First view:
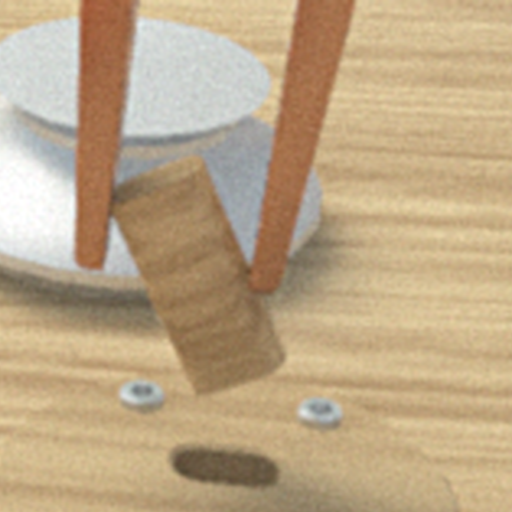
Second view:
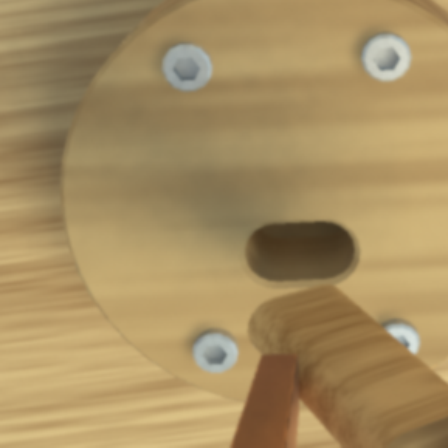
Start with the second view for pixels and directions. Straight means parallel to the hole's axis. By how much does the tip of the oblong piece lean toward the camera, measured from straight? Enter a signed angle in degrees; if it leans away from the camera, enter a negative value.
-3°
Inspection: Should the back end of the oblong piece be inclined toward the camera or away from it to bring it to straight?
The back end should be inclined 3° away from the camera.
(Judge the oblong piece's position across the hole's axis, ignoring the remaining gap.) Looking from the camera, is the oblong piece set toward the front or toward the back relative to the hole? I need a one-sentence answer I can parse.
It is set toward the back.
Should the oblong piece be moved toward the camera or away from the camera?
toward the camera
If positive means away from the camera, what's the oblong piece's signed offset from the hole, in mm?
+2.0 mm
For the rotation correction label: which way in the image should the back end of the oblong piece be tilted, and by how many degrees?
Left, 29°
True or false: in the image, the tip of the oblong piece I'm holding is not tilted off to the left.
False
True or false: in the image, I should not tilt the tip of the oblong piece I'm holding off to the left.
True
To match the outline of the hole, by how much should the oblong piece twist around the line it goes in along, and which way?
Anticlockwise, 3°.
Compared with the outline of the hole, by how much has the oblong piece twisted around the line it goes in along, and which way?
Clockwise, 3°.
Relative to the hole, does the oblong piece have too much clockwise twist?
Yes.
